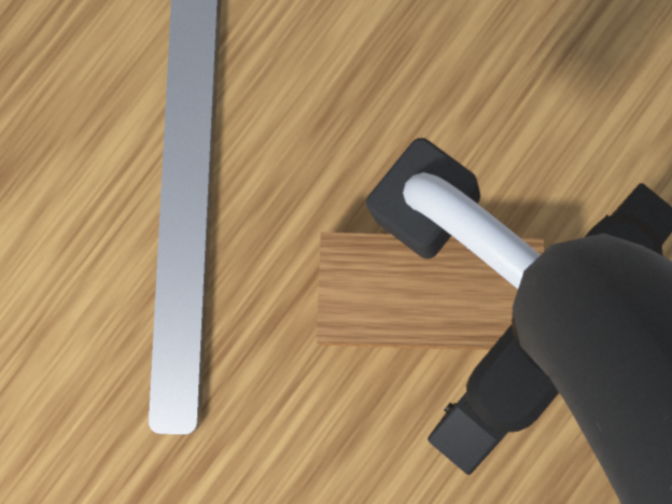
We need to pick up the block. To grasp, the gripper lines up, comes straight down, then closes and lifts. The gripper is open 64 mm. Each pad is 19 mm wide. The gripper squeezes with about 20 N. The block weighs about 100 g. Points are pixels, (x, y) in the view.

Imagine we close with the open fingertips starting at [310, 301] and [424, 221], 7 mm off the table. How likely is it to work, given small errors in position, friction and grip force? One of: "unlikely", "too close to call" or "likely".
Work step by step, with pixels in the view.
Way in: a finger hits the block at [317, 314].
Answer: unlikely
